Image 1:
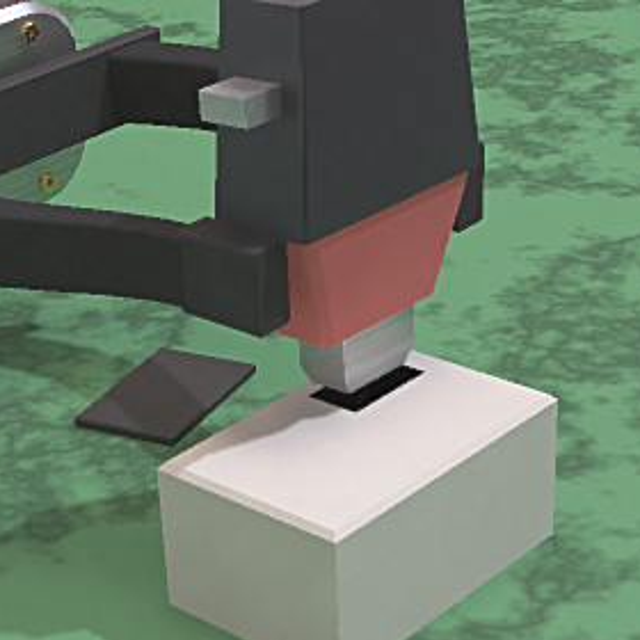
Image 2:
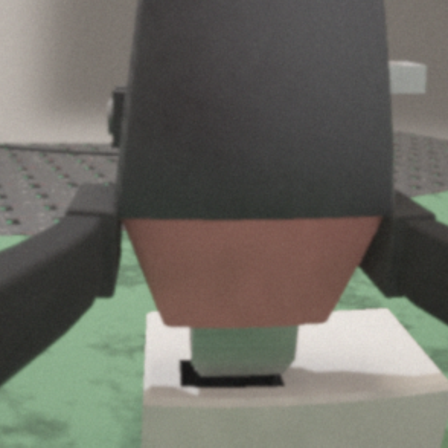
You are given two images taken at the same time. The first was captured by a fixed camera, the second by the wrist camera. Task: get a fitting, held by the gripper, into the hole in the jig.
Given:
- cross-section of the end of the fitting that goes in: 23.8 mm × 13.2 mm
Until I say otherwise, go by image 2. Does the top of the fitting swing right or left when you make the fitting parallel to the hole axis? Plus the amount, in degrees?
right, 1.0°
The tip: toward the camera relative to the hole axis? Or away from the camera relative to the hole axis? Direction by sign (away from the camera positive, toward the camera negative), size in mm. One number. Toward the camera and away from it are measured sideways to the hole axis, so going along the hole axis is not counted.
-0.6
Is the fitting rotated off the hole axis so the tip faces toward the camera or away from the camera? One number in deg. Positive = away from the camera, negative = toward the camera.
+2.3
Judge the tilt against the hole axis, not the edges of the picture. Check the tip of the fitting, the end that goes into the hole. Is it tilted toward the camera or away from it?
Away from it
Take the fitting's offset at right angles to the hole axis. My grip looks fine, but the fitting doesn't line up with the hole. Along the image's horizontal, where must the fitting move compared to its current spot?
To the left of it.
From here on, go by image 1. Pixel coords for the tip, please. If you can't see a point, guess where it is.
(358, 372)
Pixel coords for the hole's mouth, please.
(367, 383)
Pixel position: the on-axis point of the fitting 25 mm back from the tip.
(353, 265)
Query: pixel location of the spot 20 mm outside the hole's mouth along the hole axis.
(364, 301)
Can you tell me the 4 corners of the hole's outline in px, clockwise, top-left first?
(307, 396), (377, 356), (426, 371), (355, 413)
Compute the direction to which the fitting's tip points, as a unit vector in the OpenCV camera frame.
[0.09, 0.86, 0.50]
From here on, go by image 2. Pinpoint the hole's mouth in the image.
(230, 373)
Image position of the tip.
(239, 363)
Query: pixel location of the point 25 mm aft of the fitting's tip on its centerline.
(246, 269)
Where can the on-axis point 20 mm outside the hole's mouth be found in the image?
(237, 300)
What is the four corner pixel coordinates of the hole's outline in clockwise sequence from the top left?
(178, 359), (275, 359), (285, 386), (180, 387)
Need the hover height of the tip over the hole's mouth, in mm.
3.4 mm
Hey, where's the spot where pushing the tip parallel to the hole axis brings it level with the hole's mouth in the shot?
(238, 375)
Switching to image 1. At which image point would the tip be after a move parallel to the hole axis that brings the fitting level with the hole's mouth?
(358, 386)
